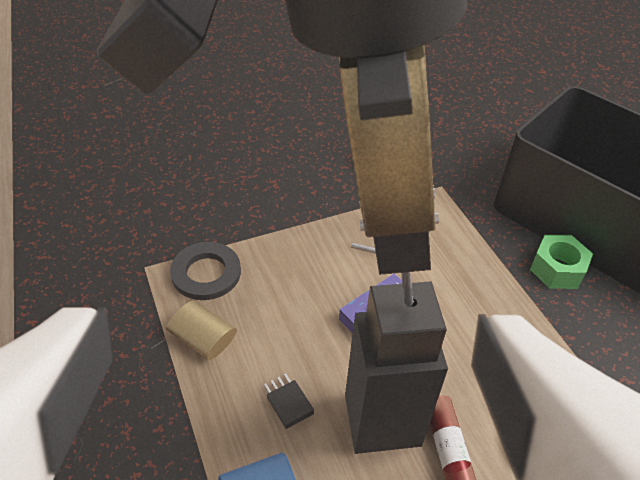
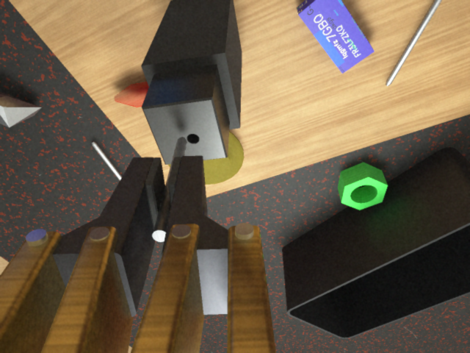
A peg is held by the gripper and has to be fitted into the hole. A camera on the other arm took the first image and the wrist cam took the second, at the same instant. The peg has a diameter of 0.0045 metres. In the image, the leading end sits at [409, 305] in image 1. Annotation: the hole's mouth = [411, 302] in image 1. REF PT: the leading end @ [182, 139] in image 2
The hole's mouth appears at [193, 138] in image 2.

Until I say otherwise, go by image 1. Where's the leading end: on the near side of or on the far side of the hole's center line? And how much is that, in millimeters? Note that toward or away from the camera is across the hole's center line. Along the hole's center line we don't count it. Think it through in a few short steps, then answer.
Image 1: leading end at [409, 305], hole at [411, 302]
Image 2: leading end at [182, 139], hole at [193, 138]
Let g be the gap along the axis, d the offset away from image 1's camera, and s the offset to the right in image 1
s ≈ -1.0 mm
In image 1 it looks -1.7 mm out along the axis: 0.62 g + 0.78 d = -1.7
In image 2 it looks -4.6 mm across the axis (right is positive): 1.0 d = -4.6
Solving: g = 3.0 mm, d = -4.6 mm
So: 4.6 mm to the near side
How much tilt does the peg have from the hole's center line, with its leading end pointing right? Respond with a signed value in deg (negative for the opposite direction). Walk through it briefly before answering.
Leading end at [409, 305]
20 mm back along its center line: [406, 279]
If it were straight, that would be at [414, 280]
The difference has a component of 8.4 px left
At about 2.07 px/mm, that's 8.4 / 2.07 = 4.1 mm
Its back end leans asin(4.1 / 20) = 12° that way, so its leading end points right
So: 12
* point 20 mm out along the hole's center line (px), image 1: [417, 277]
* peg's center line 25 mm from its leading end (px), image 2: [176, 167]
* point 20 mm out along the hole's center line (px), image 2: [188, 167]
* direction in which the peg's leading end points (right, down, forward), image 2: [-0.02, -0.54, 0.84]
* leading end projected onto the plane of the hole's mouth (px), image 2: [183, 135]
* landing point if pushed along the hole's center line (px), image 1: [408, 308]
